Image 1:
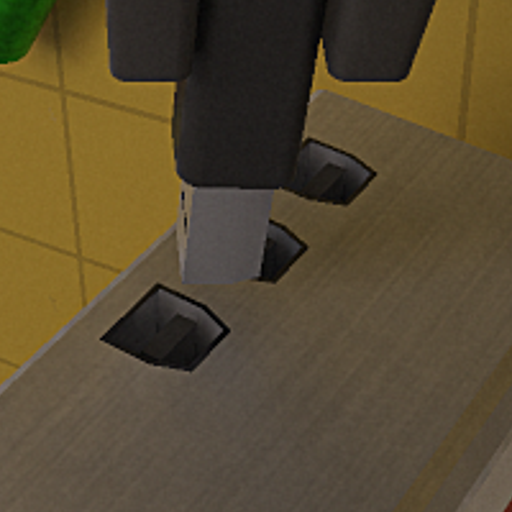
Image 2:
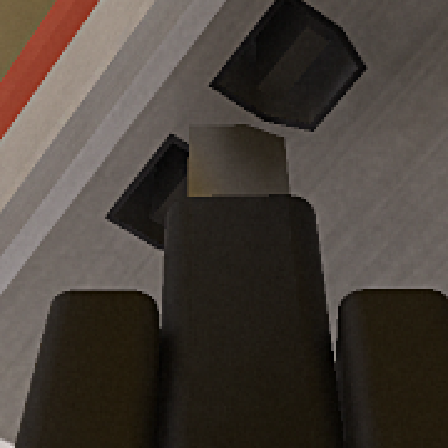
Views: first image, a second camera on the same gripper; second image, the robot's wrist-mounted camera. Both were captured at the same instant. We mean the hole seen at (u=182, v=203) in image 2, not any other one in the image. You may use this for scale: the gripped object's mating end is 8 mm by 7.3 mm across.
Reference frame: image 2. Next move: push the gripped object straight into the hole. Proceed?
No. Turn the gripped object 37° clockwise, as seen from its back end. Shift the gripped object 4 mm left and 6 mm farther from the camera. Then guide it straight in.
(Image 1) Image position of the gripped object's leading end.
(217, 258)
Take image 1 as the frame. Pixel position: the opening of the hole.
(169, 330)
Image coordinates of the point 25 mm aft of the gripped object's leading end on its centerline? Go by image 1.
(249, 28)
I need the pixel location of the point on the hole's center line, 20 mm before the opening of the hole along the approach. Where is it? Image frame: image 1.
(185, 157)
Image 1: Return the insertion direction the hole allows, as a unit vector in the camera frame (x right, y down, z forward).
[0.00, 0.74, 0.67]
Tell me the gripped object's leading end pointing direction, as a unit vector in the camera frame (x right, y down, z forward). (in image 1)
[-0.02, 0.74, 0.67]
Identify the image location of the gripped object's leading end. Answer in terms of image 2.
(237, 168)
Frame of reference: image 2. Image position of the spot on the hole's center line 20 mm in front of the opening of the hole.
(173, 350)
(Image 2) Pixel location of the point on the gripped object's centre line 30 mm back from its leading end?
(247, 418)
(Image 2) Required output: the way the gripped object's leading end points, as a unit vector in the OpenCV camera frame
[0.04, -0.56, 0.83]
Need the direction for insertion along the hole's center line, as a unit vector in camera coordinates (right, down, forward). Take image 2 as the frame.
[0.06, -0.56, 0.83]
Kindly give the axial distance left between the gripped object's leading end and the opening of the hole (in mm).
4 mm
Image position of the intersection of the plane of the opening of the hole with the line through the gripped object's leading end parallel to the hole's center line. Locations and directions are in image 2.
(237, 143)
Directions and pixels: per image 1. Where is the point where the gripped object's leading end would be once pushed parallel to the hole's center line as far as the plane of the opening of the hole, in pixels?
(213, 290)
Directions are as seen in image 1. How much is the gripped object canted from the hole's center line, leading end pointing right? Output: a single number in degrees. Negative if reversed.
-1
